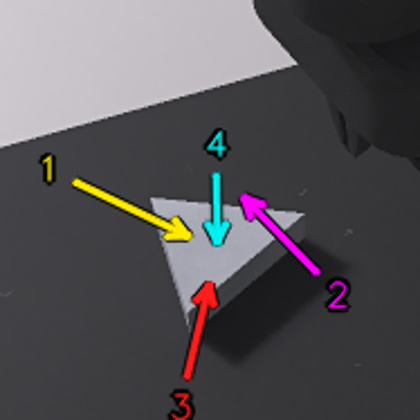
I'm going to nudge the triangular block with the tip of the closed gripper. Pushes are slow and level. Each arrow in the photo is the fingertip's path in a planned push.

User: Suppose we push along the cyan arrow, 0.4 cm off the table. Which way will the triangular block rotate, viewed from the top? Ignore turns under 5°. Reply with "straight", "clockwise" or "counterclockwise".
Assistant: straight
